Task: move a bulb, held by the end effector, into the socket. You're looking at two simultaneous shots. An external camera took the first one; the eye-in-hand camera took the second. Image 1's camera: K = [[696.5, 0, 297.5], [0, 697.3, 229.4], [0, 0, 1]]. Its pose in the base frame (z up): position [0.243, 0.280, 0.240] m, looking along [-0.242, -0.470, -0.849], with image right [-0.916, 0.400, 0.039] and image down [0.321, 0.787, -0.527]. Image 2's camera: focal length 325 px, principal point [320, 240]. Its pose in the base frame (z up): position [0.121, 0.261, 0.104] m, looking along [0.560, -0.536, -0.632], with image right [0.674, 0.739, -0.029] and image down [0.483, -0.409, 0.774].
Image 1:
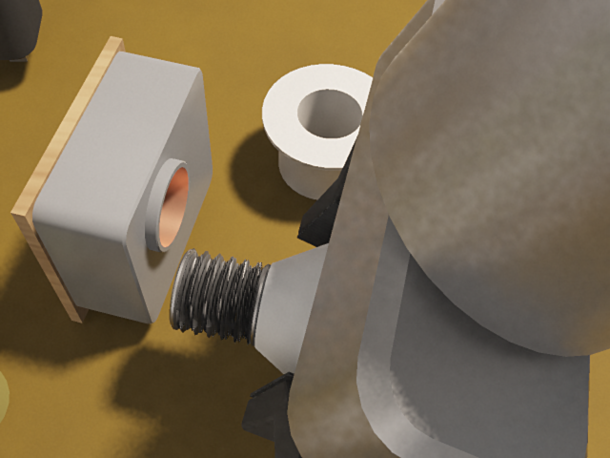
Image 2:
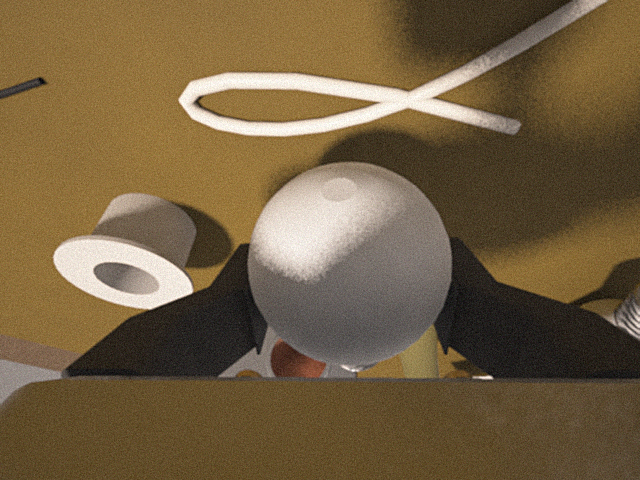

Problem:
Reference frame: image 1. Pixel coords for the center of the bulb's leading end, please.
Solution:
[181, 288]
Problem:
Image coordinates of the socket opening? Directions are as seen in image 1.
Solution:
[174, 207]
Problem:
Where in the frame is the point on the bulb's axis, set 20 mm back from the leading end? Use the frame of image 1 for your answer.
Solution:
[245, 301]
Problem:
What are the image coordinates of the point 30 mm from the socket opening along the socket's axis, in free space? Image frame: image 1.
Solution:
[264, 228]
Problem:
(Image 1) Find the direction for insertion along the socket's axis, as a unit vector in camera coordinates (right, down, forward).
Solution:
[-0.97, -0.23, 0.10]
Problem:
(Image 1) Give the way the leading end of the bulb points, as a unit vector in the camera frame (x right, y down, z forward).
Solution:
[-0.98, -0.19, 0.07]
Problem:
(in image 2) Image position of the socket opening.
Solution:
[298, 356]
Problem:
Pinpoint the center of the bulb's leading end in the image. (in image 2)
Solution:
[356, 342]
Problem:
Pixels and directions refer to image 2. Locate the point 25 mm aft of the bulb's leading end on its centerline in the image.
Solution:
[353, 315]
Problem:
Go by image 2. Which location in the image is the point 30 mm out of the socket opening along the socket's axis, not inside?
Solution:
[288, 328]
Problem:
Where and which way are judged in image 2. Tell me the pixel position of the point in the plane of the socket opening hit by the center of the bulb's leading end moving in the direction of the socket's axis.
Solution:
[356, 351]
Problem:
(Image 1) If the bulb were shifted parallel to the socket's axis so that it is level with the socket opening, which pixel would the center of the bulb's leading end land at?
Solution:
[146, 280]
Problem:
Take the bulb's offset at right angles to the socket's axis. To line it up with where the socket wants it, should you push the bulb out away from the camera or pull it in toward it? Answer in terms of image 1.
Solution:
Push out
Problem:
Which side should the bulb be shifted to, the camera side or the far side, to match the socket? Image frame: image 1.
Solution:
The far side, 10 mm.
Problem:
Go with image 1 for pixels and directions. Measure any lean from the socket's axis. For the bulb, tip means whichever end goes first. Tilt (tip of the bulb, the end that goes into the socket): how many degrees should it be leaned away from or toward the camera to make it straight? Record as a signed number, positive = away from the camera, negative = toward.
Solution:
2°
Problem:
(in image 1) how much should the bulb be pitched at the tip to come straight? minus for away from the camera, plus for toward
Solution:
-2°
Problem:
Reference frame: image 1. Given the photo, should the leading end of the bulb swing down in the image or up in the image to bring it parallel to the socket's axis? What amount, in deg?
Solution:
2 deg up
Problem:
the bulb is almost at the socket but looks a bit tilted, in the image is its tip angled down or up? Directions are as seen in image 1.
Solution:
its tip is angled down.
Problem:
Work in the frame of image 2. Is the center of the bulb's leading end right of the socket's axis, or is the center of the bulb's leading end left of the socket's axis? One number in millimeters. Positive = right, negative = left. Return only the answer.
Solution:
26
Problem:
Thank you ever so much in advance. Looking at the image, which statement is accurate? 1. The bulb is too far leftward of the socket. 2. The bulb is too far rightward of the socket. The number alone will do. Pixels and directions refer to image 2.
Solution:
2
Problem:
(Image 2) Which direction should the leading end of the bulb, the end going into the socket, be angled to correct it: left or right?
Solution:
left
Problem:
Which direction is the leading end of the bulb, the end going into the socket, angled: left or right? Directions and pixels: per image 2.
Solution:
right
